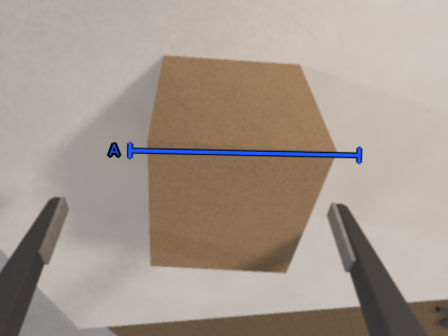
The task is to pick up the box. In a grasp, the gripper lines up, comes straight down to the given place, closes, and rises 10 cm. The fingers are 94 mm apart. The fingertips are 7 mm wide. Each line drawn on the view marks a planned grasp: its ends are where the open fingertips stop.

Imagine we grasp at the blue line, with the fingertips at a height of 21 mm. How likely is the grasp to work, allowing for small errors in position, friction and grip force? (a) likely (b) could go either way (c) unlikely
a
